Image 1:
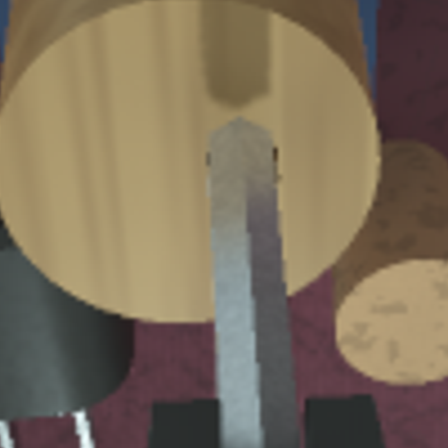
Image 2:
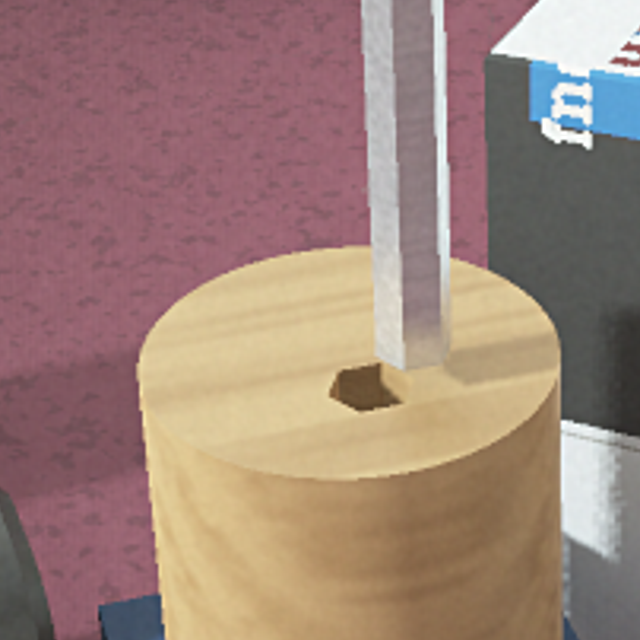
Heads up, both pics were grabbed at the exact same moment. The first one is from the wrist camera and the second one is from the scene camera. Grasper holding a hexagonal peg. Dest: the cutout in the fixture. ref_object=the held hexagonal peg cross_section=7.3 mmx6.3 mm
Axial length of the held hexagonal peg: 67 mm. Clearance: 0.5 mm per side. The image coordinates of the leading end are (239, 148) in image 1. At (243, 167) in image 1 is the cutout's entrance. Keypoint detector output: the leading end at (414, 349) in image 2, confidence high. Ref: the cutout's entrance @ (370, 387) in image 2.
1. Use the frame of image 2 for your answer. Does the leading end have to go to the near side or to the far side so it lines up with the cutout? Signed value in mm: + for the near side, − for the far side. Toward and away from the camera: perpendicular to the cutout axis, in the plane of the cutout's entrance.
1

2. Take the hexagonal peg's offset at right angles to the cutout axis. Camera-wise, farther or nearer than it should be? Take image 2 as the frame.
Farther

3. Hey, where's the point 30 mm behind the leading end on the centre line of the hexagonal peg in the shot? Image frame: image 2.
(404, 57)

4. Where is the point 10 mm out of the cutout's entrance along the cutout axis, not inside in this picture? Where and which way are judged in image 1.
(246, 227)

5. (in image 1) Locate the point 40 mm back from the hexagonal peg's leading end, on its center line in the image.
(258, 430)

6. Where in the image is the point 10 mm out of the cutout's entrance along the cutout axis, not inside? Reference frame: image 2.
(366, 294)

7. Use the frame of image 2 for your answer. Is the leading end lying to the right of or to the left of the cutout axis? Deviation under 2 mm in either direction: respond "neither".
Right

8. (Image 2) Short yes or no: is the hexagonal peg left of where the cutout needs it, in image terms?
No

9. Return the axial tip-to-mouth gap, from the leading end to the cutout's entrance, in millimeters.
3 mm

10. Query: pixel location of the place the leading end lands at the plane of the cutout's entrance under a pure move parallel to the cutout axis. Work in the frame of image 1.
(238, 131)

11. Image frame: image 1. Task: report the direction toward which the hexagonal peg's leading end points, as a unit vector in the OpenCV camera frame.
[0.03, -0.75, 0.66]

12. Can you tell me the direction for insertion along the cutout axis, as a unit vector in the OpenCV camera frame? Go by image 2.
[0.07, 0.88, 0.48]

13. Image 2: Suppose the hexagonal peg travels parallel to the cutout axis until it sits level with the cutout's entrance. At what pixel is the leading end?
(415, 376)
